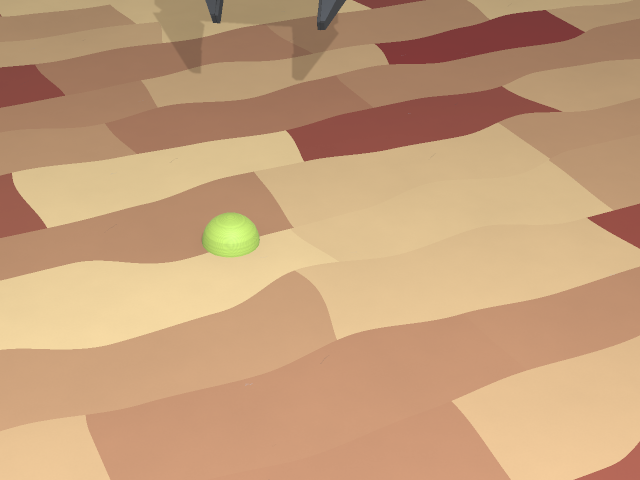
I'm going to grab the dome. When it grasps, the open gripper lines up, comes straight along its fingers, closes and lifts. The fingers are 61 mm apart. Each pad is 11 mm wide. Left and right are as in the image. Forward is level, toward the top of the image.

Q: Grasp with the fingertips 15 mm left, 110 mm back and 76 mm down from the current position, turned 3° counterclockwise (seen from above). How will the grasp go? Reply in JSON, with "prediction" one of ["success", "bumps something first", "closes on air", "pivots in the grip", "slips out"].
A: {"prediction": "slips out"}
